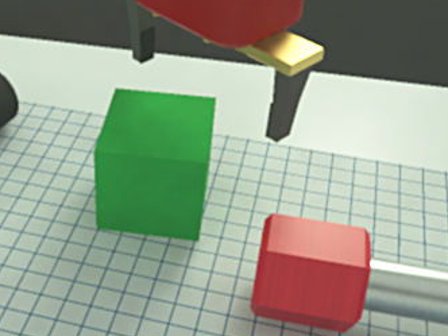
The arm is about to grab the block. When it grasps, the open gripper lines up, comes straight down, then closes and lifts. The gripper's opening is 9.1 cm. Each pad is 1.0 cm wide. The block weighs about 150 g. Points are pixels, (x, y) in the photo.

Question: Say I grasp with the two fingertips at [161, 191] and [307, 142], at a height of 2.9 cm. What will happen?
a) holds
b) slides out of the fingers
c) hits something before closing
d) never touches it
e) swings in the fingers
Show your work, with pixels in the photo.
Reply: Way in: a finger hits the block at [162, 158].
Answer: c
